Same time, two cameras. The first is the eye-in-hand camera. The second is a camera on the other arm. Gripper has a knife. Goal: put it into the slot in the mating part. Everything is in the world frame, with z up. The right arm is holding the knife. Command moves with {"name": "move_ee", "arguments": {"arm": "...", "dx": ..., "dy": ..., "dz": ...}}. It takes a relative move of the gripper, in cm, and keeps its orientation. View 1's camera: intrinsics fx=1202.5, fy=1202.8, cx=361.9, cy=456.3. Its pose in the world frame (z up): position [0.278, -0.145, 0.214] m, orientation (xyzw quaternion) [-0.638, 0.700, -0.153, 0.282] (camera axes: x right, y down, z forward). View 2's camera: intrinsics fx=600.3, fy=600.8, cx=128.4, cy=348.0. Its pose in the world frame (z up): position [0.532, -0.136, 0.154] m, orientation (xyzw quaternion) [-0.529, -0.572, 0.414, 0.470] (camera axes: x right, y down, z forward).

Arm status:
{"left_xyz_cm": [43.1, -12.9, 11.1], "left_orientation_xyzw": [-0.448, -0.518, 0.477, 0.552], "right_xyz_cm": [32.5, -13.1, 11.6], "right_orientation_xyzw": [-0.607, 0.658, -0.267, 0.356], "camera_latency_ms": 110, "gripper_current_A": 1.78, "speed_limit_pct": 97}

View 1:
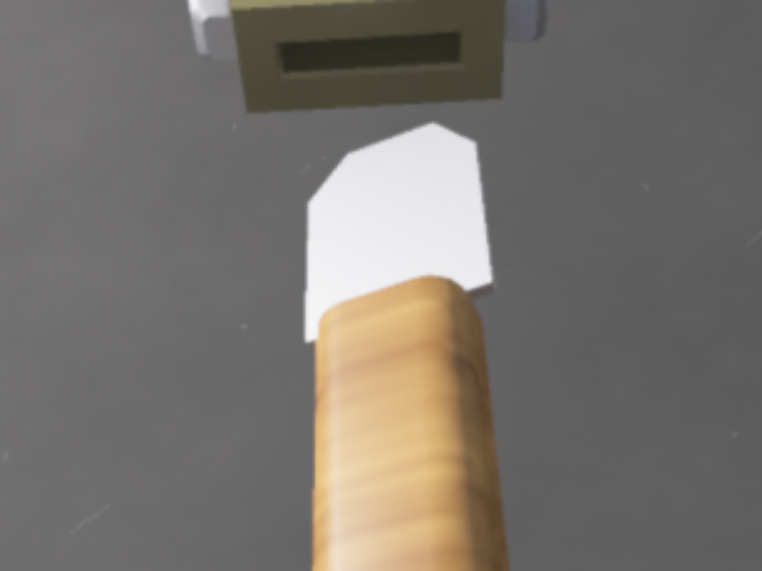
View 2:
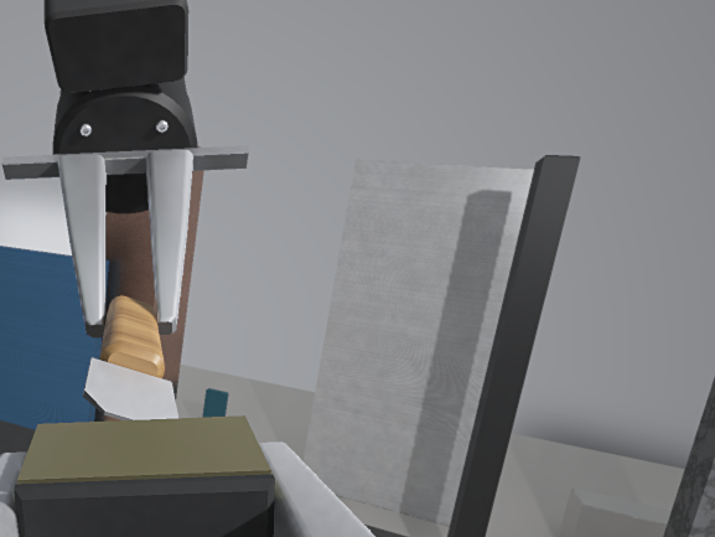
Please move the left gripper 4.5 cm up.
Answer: {"name": "move_ee", "arguments": {"arm": "left", "dx": 0.0, "dy": 0.0, "dz": 4.5}}

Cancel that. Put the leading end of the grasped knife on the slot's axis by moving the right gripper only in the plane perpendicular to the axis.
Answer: {"name": "move_ee", "arguments": {"arm": "right", "dx": 0.0, "dy": 0.2, "dz": 0.1}}

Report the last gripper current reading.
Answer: 1.78 A
